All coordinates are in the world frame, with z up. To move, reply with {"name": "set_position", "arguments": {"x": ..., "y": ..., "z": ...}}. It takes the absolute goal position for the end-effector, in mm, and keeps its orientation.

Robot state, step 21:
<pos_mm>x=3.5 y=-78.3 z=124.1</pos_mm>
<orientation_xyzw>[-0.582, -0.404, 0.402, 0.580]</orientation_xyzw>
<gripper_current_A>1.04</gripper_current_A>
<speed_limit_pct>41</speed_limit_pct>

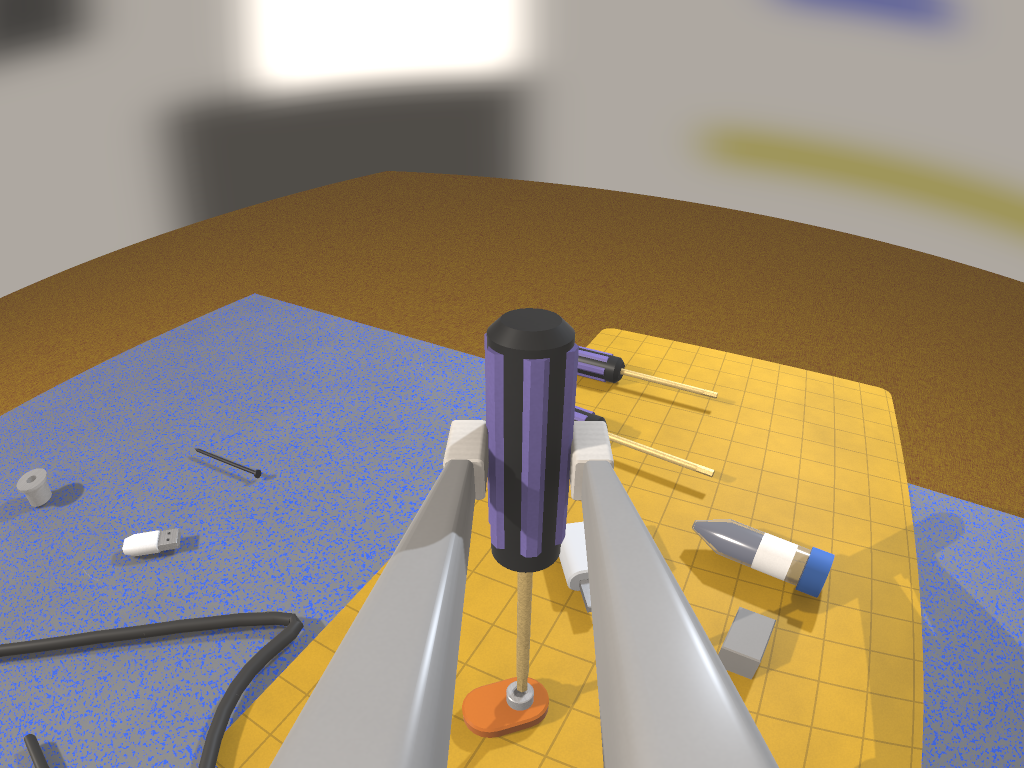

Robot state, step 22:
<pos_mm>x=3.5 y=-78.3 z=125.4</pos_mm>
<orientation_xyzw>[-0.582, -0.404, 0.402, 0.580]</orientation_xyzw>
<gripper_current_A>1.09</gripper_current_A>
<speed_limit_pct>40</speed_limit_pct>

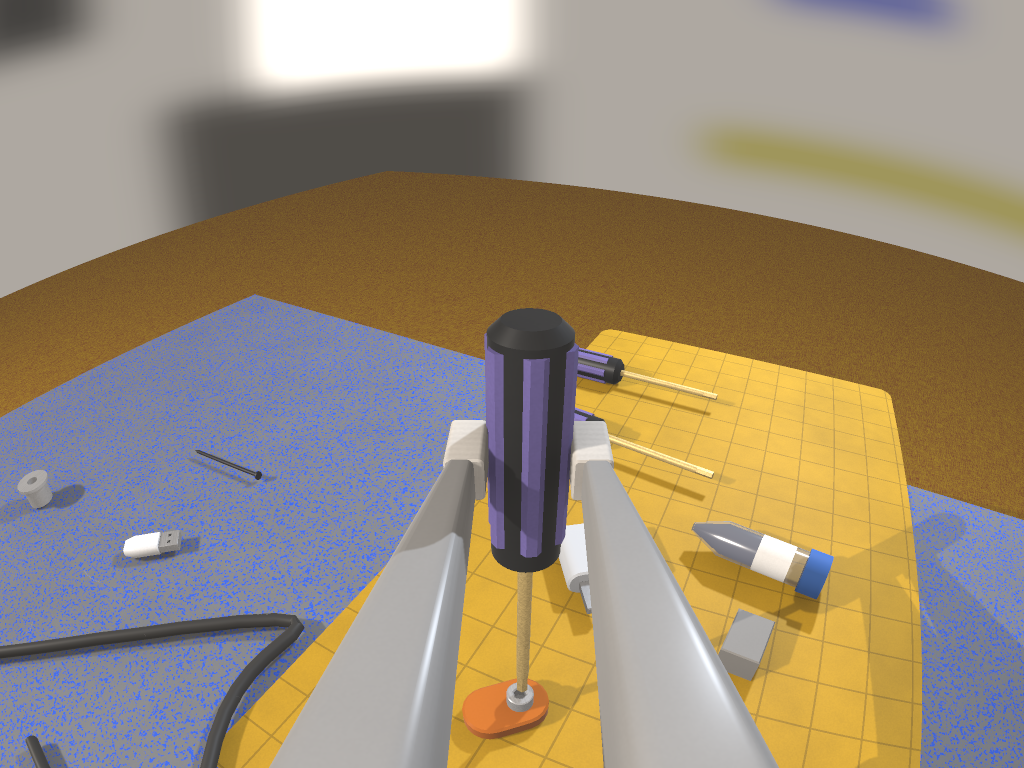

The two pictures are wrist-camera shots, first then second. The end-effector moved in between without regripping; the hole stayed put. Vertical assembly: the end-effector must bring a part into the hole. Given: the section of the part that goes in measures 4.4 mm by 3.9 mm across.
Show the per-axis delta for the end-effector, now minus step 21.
x=0.0 y=0.0 z=1.3
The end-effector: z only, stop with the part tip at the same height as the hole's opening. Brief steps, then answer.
Now at x=3.5 y=-78.3 z=125.4
Move by x=0.0 y=0.0 z=-2.9
x: 3.5 + 0.0 = 3.5
y: -78.3 + 0.0 = -78.3
z: 125.4 - 2.9 = 122.5
Final answer: {"name": "set_position", "arguments": {"x": 3.5, "y": -78.3, "z": 122.5}}
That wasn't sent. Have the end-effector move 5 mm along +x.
{"name": "set_position", "arguments": {"x": 8.5, "y": -78.3, "z": 125.4}}
